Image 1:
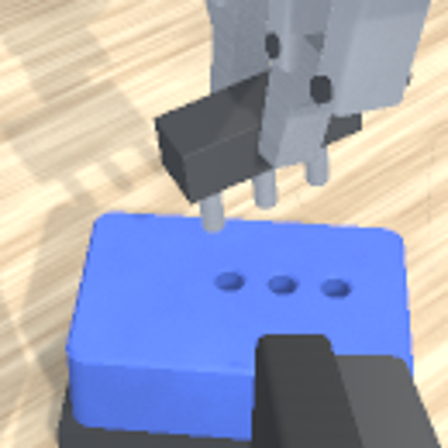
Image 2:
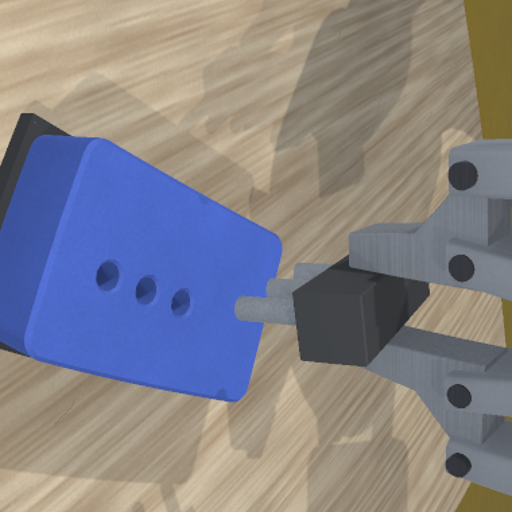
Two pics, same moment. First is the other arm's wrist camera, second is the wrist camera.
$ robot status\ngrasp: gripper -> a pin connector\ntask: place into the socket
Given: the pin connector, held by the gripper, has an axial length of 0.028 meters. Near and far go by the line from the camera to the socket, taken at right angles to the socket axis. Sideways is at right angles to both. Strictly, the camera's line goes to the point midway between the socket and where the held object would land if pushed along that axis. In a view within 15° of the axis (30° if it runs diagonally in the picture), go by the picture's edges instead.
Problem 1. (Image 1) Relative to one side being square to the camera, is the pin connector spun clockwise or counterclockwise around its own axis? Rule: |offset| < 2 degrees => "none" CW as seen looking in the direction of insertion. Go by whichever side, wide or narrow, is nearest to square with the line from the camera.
Counterclockwise
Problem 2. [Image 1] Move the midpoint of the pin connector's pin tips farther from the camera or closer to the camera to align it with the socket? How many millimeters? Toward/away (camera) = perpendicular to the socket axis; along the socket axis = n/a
Farther, 7 mm
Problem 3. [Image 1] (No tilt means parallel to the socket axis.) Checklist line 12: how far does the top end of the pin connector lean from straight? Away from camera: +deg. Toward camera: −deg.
-7°
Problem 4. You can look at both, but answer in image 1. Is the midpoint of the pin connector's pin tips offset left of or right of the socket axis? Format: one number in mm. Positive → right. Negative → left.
-5
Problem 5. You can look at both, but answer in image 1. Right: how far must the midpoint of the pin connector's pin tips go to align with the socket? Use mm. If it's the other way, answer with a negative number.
5
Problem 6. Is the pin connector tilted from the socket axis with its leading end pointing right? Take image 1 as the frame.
Yes
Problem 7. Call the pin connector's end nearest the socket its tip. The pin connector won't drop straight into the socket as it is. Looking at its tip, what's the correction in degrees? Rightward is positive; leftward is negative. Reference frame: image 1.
-6°
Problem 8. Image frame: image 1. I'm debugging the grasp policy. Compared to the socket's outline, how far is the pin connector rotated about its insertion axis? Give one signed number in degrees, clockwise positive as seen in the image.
-30°
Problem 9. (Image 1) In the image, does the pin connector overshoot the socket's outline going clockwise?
No.
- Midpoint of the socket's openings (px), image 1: (282, 282)
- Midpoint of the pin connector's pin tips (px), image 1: (266, 201)
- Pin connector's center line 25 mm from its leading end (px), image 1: (257, 110)
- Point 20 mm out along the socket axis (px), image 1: (287, 217)
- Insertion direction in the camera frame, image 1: [0.03, 0.74, 0.67]
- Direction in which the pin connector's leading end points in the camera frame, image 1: [0.15, 0.66, 0.74]
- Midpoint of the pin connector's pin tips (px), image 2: (271, 289)
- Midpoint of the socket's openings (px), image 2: (148, 291)
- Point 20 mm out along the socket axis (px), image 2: (212, 307)
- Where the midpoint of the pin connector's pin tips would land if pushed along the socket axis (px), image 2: (170, 268)
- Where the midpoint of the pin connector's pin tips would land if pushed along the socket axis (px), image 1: (259, 303)
